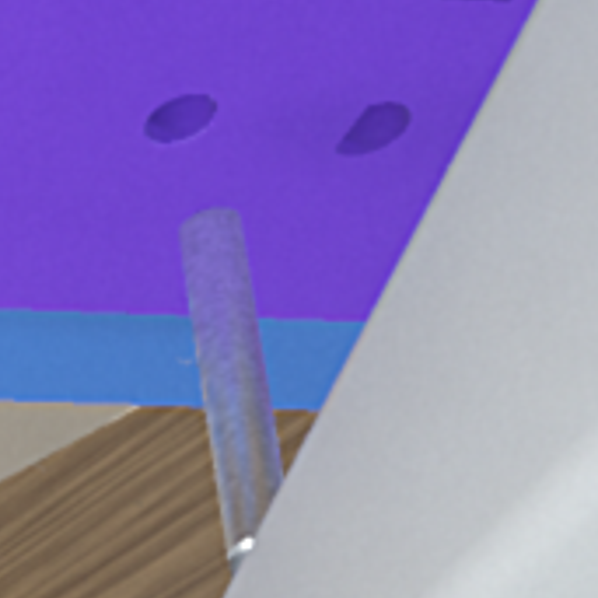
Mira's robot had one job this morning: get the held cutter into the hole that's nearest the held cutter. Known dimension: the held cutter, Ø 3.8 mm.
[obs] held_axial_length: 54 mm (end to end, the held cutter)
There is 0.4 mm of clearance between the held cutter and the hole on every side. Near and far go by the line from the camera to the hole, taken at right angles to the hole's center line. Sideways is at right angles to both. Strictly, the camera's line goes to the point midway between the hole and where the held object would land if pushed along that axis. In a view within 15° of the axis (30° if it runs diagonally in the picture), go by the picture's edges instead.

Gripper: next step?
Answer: Tilt the held cutter's back end 3° right, pivoting on its leading end. Then push it straight in.
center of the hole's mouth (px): (180, 120)
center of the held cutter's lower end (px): (208, 222)
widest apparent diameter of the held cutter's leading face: 65 px
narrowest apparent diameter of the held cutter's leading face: 34 px
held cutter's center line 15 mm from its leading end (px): (240, 423)
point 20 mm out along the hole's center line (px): (241, 374)
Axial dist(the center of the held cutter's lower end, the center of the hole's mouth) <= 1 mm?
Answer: no
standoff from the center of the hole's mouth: 9 mm
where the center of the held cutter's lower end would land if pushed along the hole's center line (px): (183, 116)
